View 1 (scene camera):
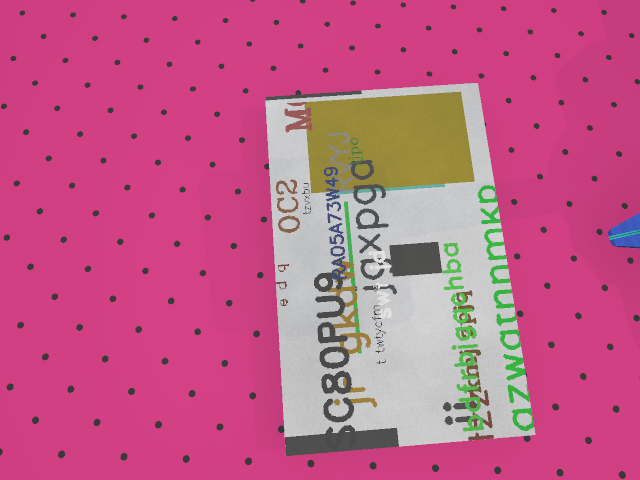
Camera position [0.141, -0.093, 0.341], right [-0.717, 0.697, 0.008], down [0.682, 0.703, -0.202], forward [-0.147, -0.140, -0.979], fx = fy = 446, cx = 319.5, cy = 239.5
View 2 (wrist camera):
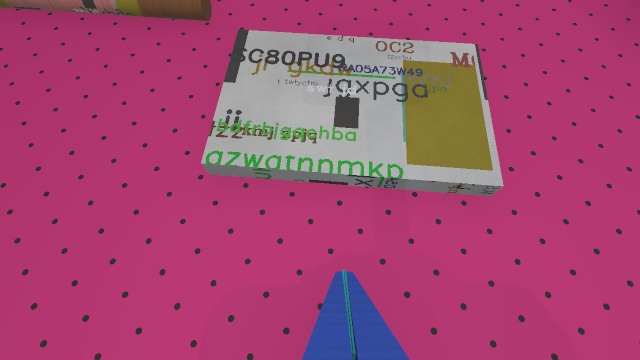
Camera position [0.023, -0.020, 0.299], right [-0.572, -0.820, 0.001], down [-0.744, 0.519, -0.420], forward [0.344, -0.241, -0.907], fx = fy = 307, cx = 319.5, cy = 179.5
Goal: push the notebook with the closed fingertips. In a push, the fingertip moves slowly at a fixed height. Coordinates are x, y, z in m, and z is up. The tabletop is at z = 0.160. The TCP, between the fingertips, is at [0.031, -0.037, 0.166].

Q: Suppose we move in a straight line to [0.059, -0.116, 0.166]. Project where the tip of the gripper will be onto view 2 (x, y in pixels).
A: [435, 139]

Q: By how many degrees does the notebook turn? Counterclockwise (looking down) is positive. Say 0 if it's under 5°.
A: 20

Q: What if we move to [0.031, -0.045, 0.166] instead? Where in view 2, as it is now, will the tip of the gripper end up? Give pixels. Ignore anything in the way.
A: [359, 267]
